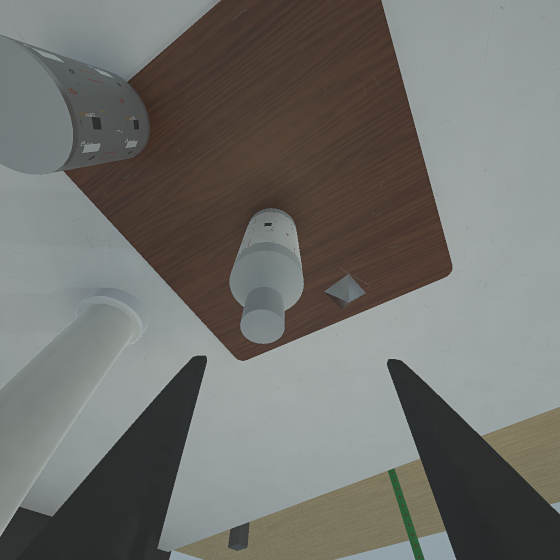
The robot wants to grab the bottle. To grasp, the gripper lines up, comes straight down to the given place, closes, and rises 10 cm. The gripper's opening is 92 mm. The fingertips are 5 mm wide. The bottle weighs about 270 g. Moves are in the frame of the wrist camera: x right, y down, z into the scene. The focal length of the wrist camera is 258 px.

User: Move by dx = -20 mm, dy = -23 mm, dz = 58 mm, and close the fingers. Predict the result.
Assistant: It's held firmly, and lifts cleanly.

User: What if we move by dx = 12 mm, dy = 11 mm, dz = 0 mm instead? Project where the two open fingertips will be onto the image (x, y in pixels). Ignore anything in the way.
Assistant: (230, 379) and (410, 382)

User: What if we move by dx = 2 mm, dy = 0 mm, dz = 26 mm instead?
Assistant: (221, 345) and (372, 348)

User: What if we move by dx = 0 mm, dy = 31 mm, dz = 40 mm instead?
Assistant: (223, 387) and (362, 390)

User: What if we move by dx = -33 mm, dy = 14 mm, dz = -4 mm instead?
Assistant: (138, 388) and (324, 391)
